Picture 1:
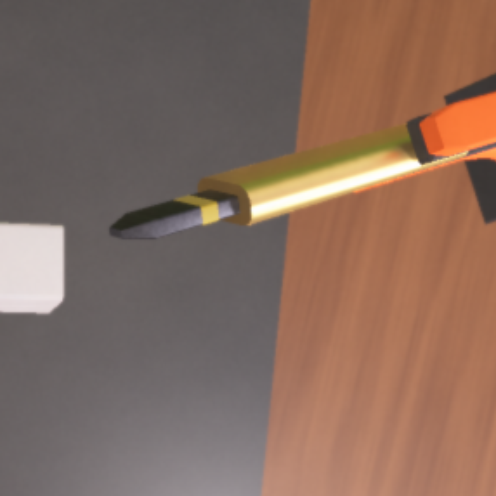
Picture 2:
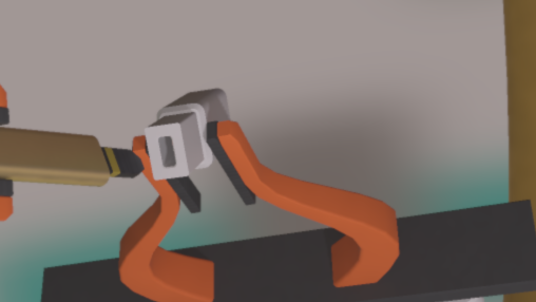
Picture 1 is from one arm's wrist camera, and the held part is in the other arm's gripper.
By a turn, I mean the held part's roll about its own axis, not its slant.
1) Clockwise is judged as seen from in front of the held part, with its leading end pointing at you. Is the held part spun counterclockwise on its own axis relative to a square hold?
no
